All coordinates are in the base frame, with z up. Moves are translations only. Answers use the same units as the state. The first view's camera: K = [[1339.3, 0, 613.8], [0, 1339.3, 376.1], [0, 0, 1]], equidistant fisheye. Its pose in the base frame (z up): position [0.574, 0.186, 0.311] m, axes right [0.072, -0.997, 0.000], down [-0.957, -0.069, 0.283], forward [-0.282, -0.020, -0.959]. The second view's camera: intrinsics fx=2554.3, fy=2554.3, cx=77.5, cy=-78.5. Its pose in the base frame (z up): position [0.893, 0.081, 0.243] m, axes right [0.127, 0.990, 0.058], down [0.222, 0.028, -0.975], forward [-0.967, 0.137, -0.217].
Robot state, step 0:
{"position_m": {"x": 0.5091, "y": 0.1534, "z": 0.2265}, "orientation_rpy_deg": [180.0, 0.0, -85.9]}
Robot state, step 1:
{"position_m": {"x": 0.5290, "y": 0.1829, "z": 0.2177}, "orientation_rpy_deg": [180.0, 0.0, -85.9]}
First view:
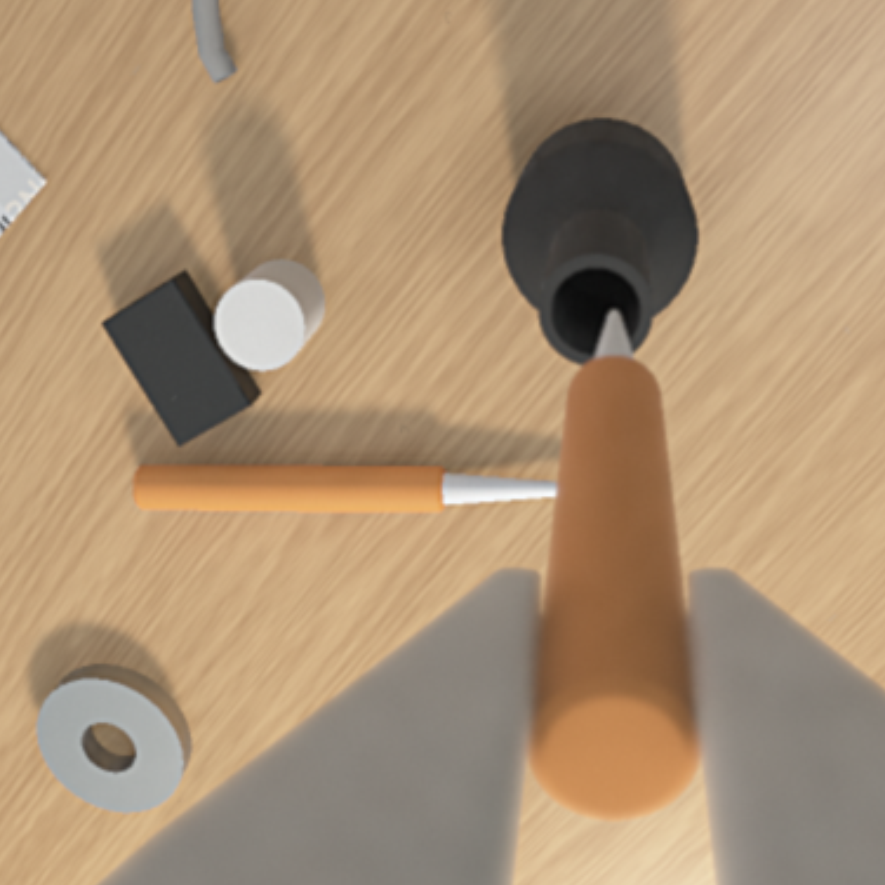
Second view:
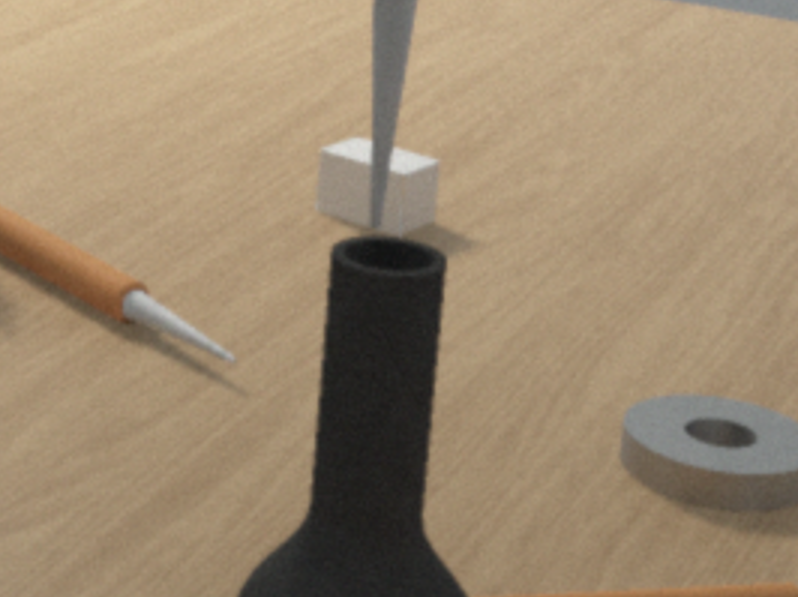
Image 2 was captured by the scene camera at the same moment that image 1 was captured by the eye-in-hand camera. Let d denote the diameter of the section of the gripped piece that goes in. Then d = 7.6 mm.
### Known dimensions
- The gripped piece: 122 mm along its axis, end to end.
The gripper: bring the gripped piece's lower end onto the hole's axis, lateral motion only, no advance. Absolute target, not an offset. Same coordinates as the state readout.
{"x": 0.5282, "y": 0.1857, "z": 0.2177}
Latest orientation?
[180.0, 0.0, -85.9]
